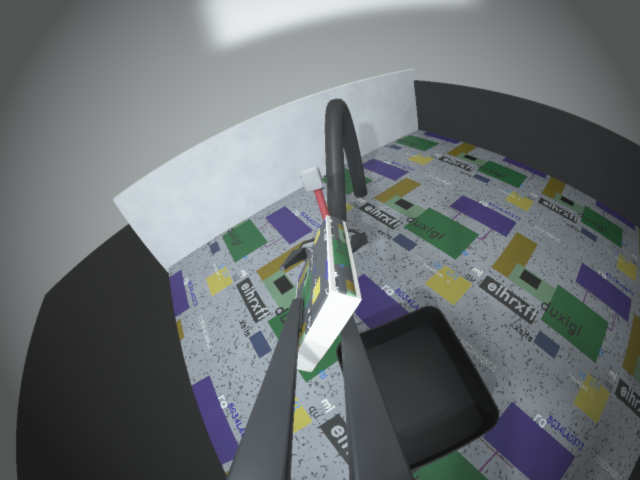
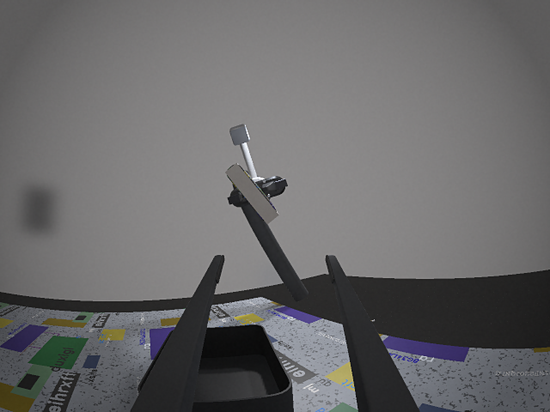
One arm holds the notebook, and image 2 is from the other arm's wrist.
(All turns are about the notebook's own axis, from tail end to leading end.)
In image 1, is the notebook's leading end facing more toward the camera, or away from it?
away

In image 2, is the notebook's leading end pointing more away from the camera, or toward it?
toward

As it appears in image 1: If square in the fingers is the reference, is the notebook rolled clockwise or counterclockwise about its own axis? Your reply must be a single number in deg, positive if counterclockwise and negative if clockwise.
-21.3

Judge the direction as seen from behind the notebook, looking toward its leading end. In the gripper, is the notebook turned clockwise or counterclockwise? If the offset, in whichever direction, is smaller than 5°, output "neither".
clockwise
